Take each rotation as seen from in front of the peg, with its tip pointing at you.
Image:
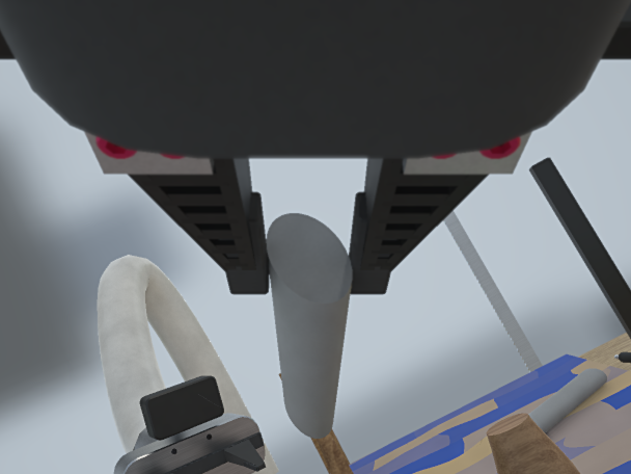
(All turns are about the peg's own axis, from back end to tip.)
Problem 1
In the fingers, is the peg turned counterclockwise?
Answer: No
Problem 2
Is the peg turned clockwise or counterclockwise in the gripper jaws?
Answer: Clockwise
